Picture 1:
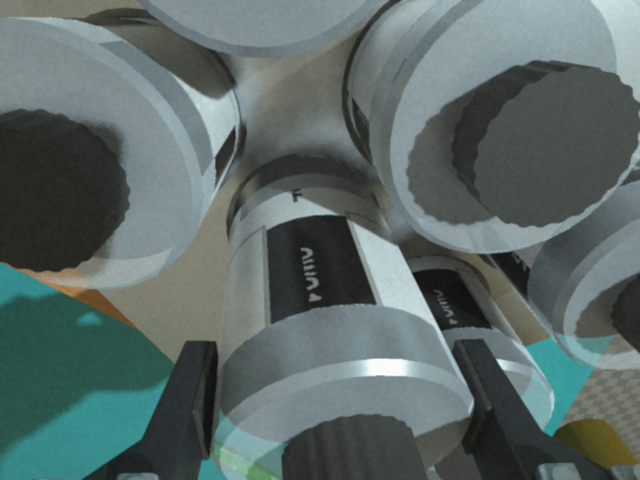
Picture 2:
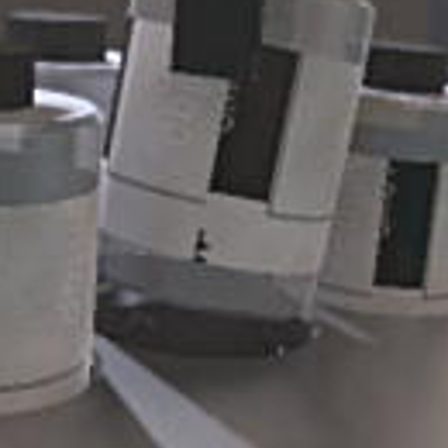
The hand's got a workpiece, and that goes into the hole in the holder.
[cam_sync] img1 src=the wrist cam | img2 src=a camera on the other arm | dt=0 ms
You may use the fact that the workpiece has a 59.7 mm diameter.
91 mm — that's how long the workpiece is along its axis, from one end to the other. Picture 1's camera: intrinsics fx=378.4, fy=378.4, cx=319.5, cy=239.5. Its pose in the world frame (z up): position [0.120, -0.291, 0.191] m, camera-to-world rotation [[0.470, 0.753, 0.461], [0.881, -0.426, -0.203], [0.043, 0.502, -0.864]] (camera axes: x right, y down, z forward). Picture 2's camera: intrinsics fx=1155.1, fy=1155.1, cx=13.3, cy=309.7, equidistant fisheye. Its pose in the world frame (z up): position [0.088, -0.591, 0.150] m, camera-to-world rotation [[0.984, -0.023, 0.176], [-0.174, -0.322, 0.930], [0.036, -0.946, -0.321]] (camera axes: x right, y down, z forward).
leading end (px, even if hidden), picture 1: [307, 240]
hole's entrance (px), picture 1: [307, 231]
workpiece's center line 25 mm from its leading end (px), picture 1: [316, 284]
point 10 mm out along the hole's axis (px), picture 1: [308, 244]
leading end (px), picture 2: [196, 284]
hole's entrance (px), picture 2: [194, 313]
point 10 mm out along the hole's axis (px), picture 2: [198, 276]
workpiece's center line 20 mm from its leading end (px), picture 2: [212, 208]
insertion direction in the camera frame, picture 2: [-0.04, 0.95, 0.32]
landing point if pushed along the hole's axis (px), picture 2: [193, 313]
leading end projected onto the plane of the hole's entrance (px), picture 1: [307, 231]

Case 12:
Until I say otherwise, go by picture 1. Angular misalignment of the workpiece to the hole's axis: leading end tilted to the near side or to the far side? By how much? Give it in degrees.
7° to the near side

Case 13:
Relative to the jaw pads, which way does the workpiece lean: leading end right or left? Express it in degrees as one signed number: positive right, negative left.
-6

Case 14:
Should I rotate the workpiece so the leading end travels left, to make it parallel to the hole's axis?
no

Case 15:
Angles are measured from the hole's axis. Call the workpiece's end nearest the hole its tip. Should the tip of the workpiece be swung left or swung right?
It should be swung right.

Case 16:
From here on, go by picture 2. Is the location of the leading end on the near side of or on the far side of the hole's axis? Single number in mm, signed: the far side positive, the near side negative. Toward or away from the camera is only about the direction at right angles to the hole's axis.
0.0

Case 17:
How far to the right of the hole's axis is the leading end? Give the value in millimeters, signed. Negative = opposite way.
-0.2
